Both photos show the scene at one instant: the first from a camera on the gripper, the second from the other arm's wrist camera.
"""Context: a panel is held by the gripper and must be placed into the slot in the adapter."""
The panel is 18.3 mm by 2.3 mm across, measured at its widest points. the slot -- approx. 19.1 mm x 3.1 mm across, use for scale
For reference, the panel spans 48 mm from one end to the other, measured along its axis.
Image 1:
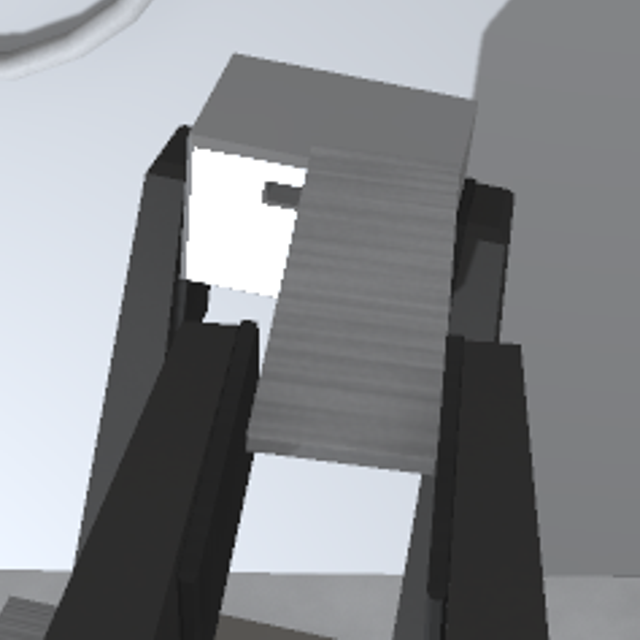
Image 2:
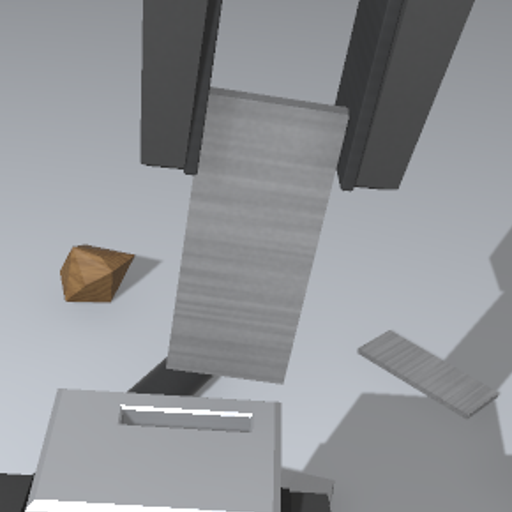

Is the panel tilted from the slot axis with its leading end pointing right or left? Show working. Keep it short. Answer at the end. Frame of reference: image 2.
Leading end at (224, 372)
30 mm back along its center line: (255, 216)
If it were straight, that would be at (232, 213)
The difference has a component of 22.3 px right
At about 7.3 px/mm, that's 22.3 / 7.3 = 3.1 mm
Its tail end leans asin(3.1 / 30) = 6° that way, so its leading end points left
Final answer: Left
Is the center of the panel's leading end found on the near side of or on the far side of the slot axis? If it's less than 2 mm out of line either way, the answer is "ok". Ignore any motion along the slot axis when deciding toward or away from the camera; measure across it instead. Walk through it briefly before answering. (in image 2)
Image 2: leading end at (224, 372), slot at (186, 418)
Image 1: leading end at (385, 159), slot at (338, 207)
Let g be the gap along the axis, d the offset away from image 2's camera, and s the offset to the right in image 2
s ≈ 5.6 mm
In image 2 it looks 7.2 mm out along the axis: 0.69 g + 0.73 d - 0.02 s = 7.2
In image 1 it looks -7.3 mm out along the axis: 0.62 g - 0.77 d - 0.18 s = -7.3
Solving: g = 1.1 mm, d = 9.0 mm
Final answer: Far side
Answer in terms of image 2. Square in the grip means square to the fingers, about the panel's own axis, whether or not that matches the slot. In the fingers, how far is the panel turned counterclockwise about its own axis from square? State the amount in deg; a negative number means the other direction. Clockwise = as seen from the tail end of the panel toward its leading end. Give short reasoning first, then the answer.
Across its leading end, its midline runs from (166, 364) to (283, 380)
Square in the fingers, that would run from (166, 367) to (282, 376)
So it's rolled about 5° clockwise
Final answer: -5
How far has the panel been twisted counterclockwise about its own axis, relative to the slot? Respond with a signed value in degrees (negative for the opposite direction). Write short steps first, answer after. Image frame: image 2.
Across its leading end, its midline runs from (166, 364) to (283, 380)
Matched to the slot, that would run from (166, 364) to (283, 380)
So it's rolled about 0°
Final answer: 0
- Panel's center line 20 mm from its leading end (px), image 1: (369, 265)
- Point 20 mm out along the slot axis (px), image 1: (301, 309)
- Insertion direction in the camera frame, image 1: [0.14, -0.46, 0.88]
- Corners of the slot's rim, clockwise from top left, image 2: (123, 407), (250, 415), (250, 430), (120, 422)
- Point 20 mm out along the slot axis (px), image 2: (188, 316)
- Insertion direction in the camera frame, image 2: [-0.04, 0.80, 0.60]
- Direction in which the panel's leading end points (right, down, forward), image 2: [-0.14, 0.79, 0.60]
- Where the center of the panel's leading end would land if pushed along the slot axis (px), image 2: (224, 377)
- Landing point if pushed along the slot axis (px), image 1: (387, 155)
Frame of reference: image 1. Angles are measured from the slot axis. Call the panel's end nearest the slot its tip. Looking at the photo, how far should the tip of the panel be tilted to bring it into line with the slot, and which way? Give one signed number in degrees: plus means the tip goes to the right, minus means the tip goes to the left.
6°
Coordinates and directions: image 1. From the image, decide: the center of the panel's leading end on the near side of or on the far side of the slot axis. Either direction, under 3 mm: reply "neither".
Near side
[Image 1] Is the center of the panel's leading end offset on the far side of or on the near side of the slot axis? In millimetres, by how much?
10.0 mm to the near side
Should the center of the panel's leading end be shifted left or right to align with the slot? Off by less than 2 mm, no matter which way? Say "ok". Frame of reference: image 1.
Left
